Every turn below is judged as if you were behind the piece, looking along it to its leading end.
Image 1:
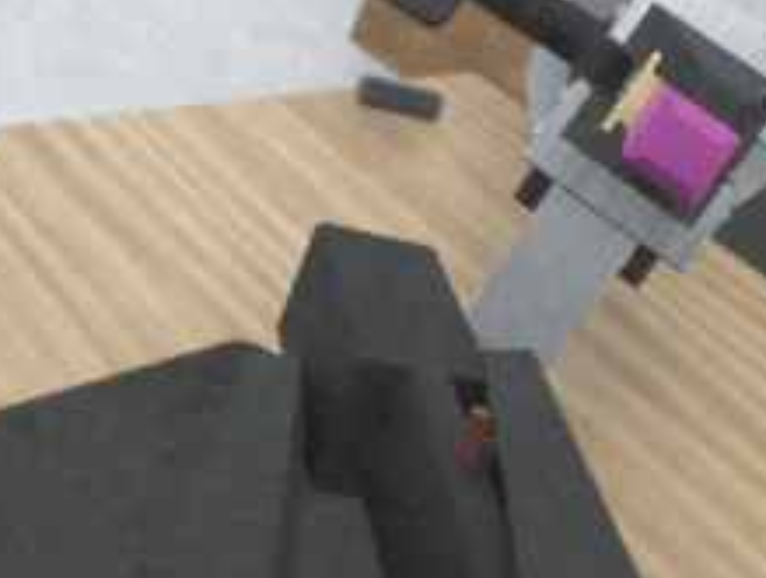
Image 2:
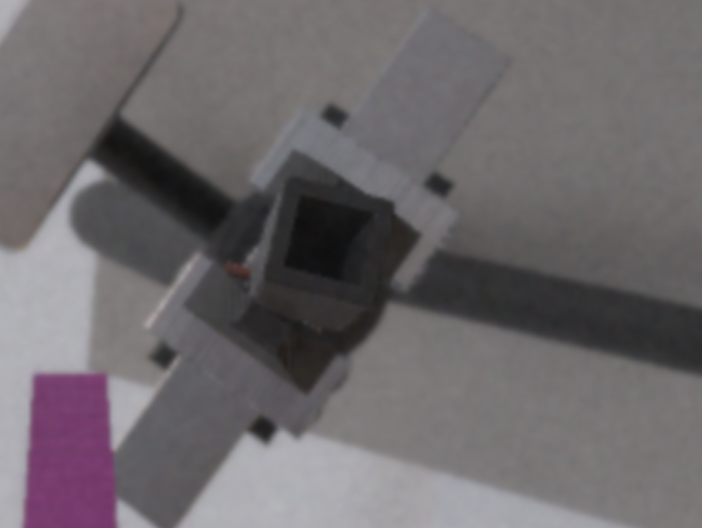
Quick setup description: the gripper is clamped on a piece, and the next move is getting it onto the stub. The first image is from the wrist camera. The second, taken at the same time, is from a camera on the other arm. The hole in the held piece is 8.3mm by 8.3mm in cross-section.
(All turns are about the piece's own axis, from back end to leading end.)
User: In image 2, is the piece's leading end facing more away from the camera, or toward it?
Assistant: toward
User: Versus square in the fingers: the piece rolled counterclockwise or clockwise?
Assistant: clockwise
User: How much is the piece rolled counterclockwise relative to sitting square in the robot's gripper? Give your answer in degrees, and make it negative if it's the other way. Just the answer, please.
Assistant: -22
